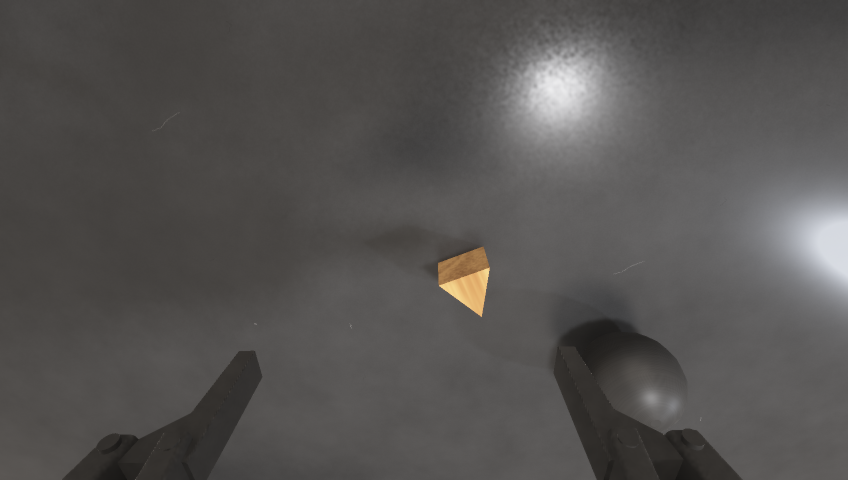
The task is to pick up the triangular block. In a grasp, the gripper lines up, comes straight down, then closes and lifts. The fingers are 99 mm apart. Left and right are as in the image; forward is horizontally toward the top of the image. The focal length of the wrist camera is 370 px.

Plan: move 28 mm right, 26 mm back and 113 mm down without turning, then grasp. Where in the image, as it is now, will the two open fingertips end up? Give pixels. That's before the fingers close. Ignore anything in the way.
[382, 266] and [538, 263]

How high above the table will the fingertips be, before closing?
8 mm

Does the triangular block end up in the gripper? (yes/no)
yes

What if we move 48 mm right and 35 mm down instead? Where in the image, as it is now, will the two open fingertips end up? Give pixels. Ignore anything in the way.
[406, 304] and [645, 300]

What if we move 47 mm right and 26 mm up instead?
[391, 436] and [765, 433]

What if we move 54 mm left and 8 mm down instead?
[118, 347] and [394, 343]

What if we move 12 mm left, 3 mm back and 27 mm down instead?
[257, 322] and [502, 318]
